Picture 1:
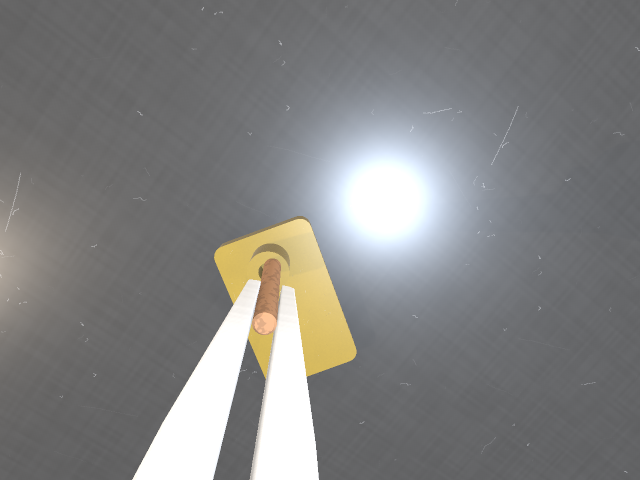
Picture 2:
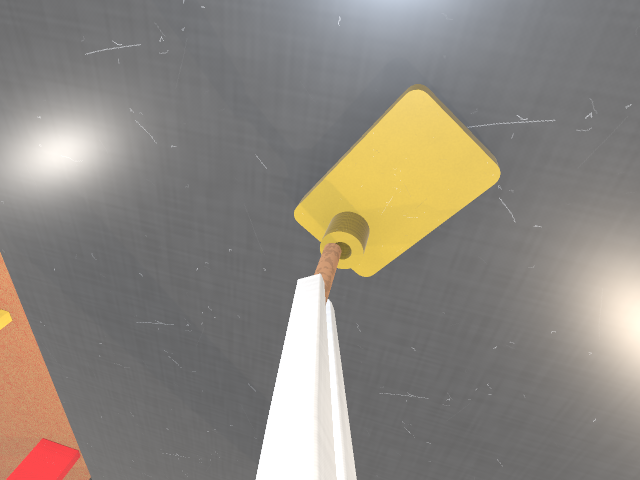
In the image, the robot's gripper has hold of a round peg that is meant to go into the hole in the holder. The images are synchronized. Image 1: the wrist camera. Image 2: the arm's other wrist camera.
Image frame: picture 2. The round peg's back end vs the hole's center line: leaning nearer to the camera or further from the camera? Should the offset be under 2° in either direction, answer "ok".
nearer
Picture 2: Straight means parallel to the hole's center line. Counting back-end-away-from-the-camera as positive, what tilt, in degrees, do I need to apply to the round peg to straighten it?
3 degrees
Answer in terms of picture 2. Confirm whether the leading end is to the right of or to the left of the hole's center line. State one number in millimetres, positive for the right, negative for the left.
-4
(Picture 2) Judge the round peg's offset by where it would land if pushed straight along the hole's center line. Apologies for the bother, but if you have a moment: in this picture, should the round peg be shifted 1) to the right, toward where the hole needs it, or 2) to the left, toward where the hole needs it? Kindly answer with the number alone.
1
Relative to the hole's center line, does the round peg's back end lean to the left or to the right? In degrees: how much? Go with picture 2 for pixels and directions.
right, 2°
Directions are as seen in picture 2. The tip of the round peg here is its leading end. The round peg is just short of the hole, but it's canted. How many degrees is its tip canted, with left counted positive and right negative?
+2°
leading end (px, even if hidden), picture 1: [272, 265]
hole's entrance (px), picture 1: [268, 272]
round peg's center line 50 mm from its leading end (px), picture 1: [265, 315]
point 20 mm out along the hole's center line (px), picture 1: [264, 286]
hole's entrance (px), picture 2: [341, 250]
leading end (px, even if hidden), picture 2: [332, 249]
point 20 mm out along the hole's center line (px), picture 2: [330, 279]
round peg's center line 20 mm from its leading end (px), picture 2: [323, 276]
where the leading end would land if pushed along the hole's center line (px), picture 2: [333, 249]
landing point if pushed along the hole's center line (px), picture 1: [272, 265]
